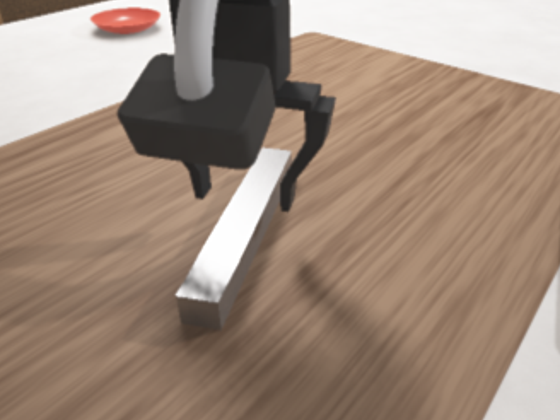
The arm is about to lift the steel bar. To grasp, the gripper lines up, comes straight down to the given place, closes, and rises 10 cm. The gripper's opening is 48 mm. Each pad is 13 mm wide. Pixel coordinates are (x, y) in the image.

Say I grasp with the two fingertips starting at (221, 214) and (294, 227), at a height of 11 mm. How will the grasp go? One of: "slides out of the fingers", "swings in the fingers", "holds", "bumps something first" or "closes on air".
holds
